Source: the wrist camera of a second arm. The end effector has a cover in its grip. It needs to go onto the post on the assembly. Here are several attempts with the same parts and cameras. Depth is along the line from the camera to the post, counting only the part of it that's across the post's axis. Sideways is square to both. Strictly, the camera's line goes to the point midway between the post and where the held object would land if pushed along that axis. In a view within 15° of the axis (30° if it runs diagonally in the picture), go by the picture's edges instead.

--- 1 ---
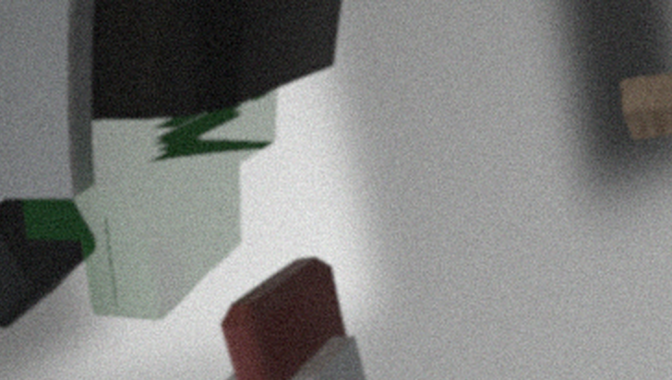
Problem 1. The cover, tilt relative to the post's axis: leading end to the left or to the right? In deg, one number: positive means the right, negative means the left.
-9.2
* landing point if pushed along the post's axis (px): (176, 294)
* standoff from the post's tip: 3 mm

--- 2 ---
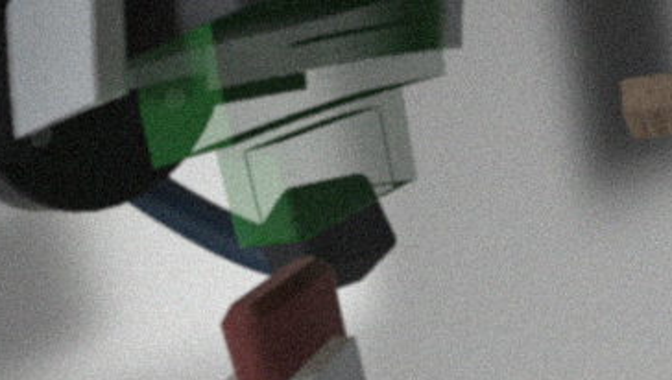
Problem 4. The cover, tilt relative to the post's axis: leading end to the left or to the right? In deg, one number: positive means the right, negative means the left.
+3.8
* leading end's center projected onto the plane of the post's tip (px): (340, 256)
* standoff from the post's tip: 7 mm

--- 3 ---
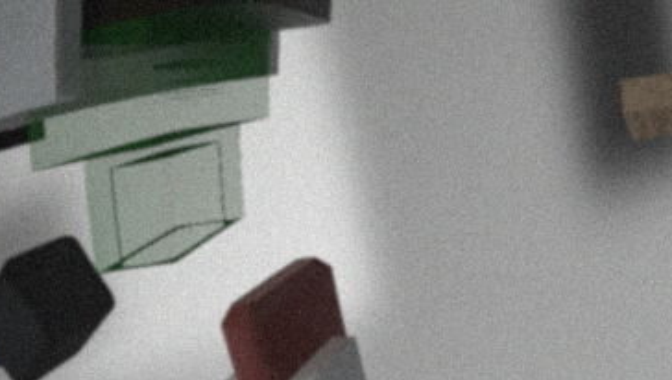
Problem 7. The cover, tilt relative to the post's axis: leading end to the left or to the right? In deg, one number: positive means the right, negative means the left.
-6.7
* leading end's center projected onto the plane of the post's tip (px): (190, 300)
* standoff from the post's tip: 8 mm

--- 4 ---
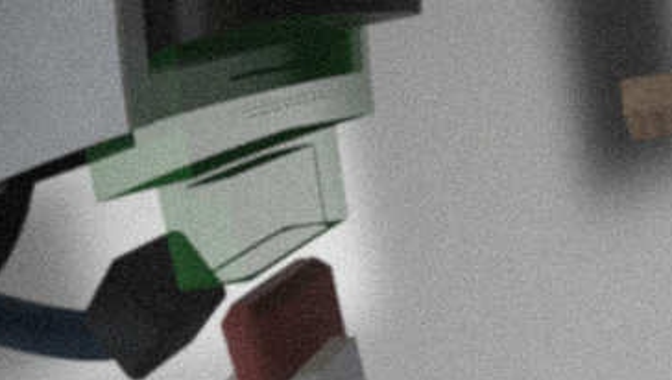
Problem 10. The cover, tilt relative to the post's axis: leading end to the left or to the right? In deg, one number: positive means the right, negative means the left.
0.0
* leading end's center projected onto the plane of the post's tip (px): (275, 279)
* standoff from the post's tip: 4 mm

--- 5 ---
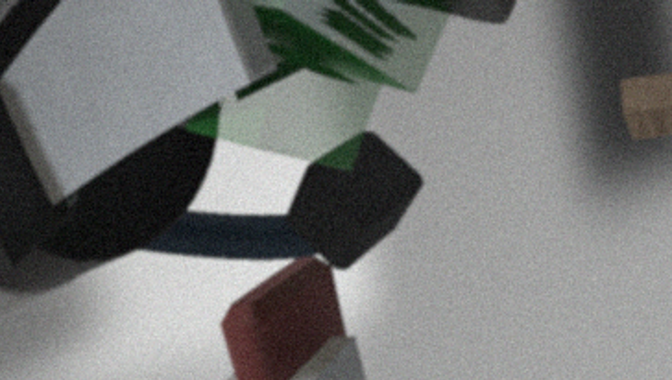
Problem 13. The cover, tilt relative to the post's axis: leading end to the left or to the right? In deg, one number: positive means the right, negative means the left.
-28.0
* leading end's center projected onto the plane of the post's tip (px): (296, 272)
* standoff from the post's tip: 17 mm
